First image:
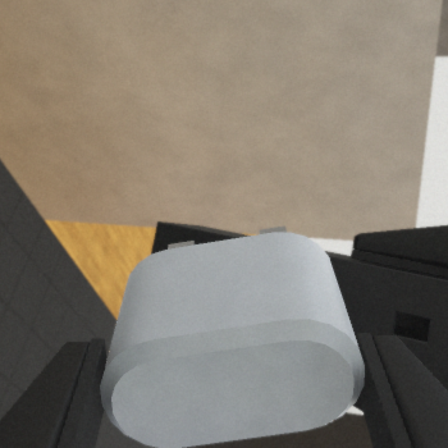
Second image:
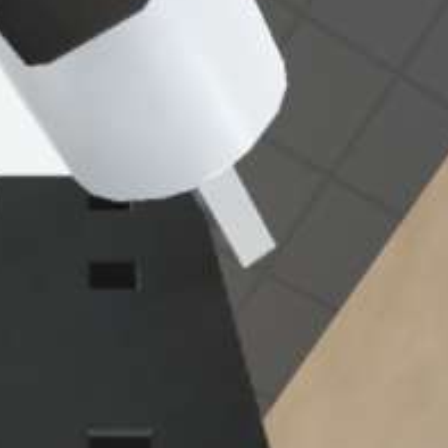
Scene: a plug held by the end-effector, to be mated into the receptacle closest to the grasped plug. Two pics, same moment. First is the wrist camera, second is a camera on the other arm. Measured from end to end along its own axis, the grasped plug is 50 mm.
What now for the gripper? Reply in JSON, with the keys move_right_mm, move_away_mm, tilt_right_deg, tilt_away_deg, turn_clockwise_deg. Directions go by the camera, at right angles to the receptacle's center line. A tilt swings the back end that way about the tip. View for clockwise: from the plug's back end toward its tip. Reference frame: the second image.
{"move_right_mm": -10.7, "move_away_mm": -0.4, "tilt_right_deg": 25, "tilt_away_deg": 22, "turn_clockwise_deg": 18}
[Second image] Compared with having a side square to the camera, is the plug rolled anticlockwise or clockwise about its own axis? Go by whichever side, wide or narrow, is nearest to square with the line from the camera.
Anticlockwise
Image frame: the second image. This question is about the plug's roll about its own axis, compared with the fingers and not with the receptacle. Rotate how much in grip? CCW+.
-9°
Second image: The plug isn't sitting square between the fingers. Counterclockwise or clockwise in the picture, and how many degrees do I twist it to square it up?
Clockwise, 9°
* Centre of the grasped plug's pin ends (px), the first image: [228, 241]
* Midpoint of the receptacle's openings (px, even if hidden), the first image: [223, 284]
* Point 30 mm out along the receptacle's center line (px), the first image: [185, 294]
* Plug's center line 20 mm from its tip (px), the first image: [229, 289]
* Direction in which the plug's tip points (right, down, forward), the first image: [0.00, -0.34, 0.94]
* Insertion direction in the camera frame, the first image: [0.26, 0.17, 0.95]
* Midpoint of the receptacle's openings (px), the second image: [111, 232]
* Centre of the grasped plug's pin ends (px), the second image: [203, 194]
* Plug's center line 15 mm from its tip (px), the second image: [149, 100]
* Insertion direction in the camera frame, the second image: [0.00, 0.95, 0.31]
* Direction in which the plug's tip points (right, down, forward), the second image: [0.45, 0.70, 0.56]
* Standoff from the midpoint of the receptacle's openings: 5 mm
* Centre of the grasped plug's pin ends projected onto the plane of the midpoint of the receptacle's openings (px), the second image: [202, 233]
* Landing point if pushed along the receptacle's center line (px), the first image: [232, 241]
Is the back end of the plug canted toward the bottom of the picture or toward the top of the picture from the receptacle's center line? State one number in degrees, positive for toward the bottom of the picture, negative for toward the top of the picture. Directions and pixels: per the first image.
30
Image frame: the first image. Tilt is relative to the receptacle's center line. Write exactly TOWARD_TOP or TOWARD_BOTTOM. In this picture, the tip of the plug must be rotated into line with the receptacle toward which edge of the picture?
TOWARD_BOTTOM
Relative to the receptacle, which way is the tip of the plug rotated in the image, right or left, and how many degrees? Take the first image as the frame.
Left, 13 degrees
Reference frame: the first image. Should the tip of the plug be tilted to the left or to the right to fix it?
The tip should be tilted to the right.
